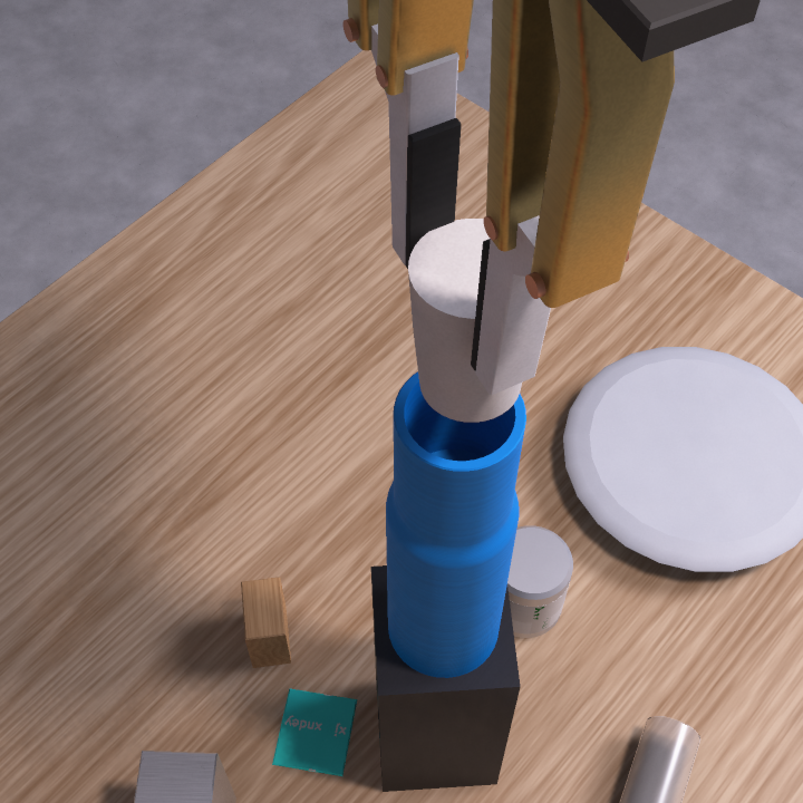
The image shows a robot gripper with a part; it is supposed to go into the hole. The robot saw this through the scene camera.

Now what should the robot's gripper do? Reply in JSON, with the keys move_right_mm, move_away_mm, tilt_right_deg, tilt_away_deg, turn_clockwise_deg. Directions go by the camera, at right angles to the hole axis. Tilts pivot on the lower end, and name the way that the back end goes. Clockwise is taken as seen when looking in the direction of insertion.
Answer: {"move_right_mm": -2.0, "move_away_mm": 0.2, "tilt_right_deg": 1, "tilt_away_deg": -2, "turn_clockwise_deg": 0}
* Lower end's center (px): x=470, y=380
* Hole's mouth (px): x=459, y=413
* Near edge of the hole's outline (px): x=455, y=460
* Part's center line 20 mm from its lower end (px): x=472, y=330
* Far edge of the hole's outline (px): x=463, y=367
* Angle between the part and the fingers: 3°
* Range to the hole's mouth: 31.3 cm
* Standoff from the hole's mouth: 1.54 cm
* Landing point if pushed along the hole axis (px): x=467, y=414
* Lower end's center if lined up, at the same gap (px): x=462, y=379
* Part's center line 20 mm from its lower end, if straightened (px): x=474, y=332
